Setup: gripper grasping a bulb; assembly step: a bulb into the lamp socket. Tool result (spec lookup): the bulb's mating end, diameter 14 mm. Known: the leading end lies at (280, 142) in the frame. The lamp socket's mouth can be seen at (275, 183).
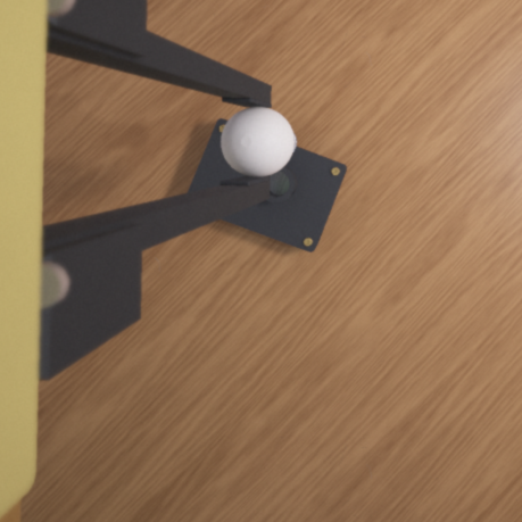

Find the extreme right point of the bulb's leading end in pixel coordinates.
(296, 142)
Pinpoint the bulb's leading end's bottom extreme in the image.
(280, 157)
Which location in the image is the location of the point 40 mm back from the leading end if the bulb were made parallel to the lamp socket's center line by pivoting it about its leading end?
(258, 137)
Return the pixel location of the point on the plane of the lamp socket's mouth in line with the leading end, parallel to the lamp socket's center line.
(303, 146)
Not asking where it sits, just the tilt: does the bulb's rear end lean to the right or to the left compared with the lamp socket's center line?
Left
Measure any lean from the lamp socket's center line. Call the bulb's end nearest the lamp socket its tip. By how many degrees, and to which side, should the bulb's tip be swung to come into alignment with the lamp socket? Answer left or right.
4.7 degrees, left
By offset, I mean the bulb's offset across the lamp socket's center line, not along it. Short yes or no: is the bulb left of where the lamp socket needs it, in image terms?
No
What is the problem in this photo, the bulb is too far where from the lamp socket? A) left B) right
B
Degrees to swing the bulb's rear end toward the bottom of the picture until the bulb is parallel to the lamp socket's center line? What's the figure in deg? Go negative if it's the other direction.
-2.1
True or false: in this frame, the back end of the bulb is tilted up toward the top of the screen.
False
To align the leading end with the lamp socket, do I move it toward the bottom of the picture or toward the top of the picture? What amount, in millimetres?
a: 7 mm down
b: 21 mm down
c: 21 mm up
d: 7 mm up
b
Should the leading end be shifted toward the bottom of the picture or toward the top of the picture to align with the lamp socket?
Down
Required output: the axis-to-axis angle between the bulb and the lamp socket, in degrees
5.2°
